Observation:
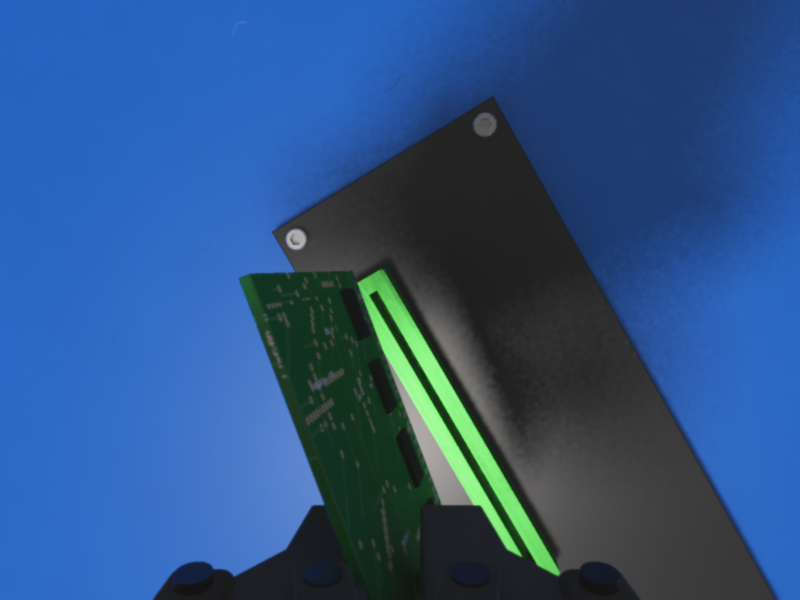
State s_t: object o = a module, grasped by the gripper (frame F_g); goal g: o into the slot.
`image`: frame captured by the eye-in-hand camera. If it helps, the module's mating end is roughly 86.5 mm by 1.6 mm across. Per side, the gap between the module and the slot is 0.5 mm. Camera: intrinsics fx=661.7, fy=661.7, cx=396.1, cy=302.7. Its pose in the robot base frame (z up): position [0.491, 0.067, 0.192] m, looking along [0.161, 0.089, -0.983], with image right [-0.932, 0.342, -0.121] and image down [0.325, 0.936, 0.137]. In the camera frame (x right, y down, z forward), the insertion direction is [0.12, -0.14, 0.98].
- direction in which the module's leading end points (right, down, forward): [0.16, -0.05, 0.99]
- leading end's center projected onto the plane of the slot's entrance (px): x=438, y=407
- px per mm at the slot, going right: 3.7

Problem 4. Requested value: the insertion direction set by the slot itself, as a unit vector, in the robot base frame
[0.00, 0.00, -1.00]

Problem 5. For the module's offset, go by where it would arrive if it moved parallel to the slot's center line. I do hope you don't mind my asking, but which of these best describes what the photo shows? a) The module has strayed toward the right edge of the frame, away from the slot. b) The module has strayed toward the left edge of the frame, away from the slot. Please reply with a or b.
b

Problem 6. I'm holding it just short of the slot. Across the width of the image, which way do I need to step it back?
To the right.
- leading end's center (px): x=425, y=471

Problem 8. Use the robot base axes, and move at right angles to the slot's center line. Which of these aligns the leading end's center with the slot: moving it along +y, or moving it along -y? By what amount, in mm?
8.0 mm +y
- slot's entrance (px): x=455, y=433

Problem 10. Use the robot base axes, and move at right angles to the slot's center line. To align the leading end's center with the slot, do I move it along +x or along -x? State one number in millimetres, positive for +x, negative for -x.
-1.9

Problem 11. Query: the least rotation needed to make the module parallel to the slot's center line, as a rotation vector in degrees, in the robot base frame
[-5, -1, 0]
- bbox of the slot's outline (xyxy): [370, 294, 537, 567]

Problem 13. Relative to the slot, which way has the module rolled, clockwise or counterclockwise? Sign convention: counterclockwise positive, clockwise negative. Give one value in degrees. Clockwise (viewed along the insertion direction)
-9

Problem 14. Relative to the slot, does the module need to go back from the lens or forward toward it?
Back from the lens, 6.2 mm.

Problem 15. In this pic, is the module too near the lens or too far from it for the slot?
Too near

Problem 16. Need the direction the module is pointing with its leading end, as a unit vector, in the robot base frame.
[-0.01, 0.09, -1.00]

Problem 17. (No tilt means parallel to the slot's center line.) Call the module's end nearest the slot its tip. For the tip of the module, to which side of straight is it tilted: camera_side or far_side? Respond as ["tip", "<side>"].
["tip", "far_side"]

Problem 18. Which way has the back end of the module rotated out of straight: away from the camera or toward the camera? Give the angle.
Toward the camera, 4°
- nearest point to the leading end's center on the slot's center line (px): x=447, y=504

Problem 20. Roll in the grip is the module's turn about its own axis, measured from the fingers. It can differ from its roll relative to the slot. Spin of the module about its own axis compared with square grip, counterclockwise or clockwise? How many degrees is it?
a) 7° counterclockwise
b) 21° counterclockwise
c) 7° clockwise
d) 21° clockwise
b

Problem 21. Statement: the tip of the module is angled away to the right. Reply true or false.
true
